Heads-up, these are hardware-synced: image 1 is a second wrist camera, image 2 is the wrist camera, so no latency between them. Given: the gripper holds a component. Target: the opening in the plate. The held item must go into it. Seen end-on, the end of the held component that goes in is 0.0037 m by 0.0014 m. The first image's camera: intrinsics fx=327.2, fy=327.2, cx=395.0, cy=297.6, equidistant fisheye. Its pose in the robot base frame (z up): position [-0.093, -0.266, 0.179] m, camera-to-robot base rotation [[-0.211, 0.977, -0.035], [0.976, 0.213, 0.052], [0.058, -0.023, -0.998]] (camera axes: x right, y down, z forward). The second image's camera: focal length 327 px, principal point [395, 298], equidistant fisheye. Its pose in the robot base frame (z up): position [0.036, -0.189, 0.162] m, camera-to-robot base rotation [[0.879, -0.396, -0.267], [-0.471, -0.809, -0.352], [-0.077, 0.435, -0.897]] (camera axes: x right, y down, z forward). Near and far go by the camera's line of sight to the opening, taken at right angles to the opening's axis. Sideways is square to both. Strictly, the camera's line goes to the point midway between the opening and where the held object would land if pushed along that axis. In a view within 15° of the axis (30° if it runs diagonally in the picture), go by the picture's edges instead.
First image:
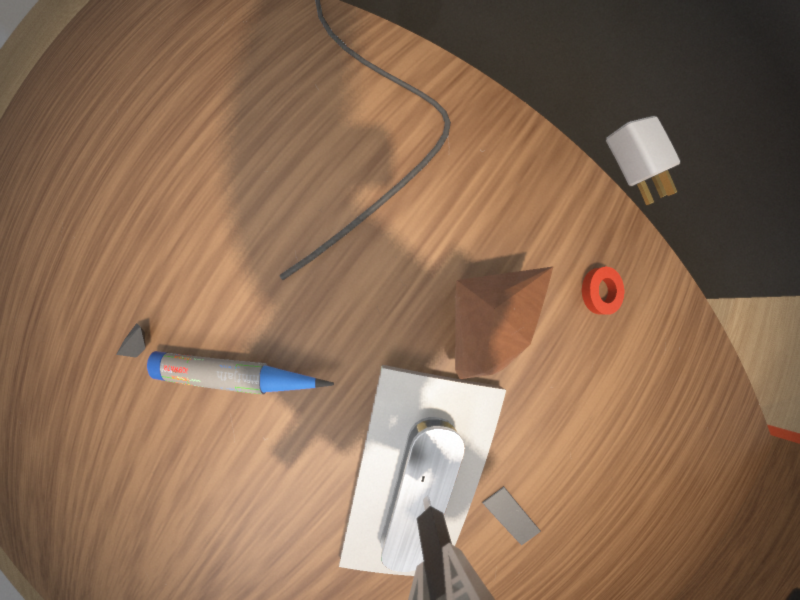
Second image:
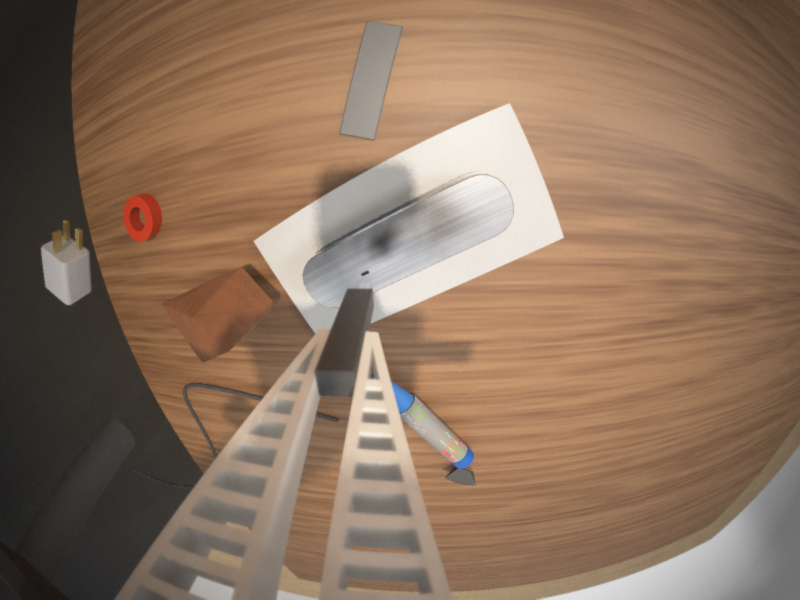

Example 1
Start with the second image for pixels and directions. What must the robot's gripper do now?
Swing the component's tail end 2° to the left and 2° away from the viewer, pivoting on its tip. Twist it 27° anticlockwise, as seen from its tail end. Move the component 1.6 mm to the left and 2.1 mm away from the viewer. Then push it straight in.
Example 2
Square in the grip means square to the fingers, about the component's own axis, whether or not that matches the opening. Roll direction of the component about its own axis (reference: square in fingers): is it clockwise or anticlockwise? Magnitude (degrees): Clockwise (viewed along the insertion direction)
Unclear from this view: probably between 6° clockwise and 25° anticlockwise. I'd look again from closer, or from another side.
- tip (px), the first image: [425, 497]
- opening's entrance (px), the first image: [423, 479]
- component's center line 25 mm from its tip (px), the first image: [433, 531]
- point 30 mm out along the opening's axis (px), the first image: [432, 511]
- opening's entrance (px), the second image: [365, 273]
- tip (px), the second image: [364, 283]
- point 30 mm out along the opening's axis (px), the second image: [351, 303]
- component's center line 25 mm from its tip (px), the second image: [356, 311]
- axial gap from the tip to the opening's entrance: 14.5 mm
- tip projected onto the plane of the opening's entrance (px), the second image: [370, 270]
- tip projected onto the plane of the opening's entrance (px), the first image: [421, 483]
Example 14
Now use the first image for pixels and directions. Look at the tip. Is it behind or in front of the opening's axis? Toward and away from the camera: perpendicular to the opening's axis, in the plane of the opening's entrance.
behind
